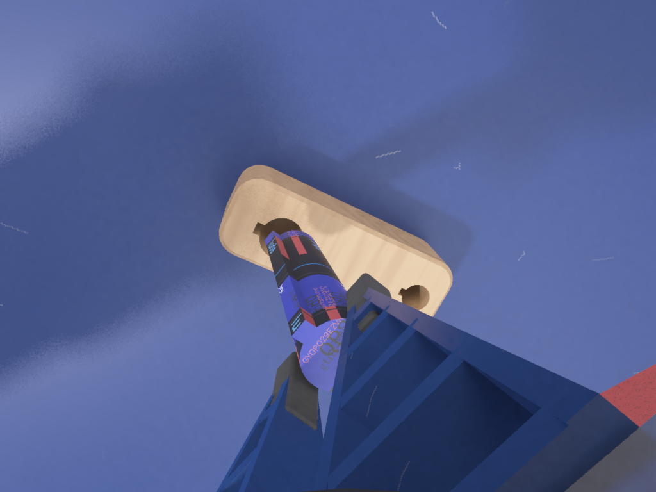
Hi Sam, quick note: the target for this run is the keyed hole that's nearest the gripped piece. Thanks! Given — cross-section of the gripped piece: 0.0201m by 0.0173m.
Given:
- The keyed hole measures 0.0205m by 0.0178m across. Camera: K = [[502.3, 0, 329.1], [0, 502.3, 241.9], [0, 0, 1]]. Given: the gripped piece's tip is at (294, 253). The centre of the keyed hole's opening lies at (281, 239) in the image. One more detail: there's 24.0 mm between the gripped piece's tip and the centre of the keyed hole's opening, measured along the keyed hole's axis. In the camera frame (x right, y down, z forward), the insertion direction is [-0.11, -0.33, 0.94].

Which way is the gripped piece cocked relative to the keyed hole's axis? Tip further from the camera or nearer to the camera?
Further

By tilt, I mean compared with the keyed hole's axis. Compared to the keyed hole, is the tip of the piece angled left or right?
Left.

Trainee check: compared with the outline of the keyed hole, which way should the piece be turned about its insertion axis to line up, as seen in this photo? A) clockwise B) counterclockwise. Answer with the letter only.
B

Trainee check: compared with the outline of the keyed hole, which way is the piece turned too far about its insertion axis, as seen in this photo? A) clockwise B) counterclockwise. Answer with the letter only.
A

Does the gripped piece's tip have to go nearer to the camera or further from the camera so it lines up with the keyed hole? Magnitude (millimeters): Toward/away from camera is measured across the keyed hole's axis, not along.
2.3 mm further

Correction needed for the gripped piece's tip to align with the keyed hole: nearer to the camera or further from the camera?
Further
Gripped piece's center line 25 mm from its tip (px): (304, 276)
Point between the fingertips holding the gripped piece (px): (332, 332)
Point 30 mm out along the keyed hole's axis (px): (283, 267)
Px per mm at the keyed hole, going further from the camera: 2.4
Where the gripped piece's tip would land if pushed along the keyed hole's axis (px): (291, 232)
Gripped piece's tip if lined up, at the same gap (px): (283, 260)
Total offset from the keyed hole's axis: 4.7 mm
